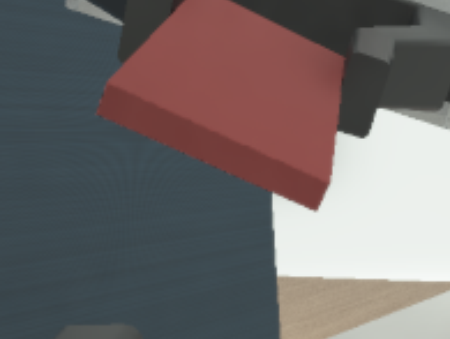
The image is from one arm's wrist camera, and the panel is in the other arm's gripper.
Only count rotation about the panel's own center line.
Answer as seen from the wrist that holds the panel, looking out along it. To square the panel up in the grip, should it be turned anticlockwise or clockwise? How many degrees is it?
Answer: 8° clockwise
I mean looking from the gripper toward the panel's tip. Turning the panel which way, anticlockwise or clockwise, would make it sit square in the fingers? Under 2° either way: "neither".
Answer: clockwise
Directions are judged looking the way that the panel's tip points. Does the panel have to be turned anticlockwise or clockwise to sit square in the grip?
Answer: clockwise
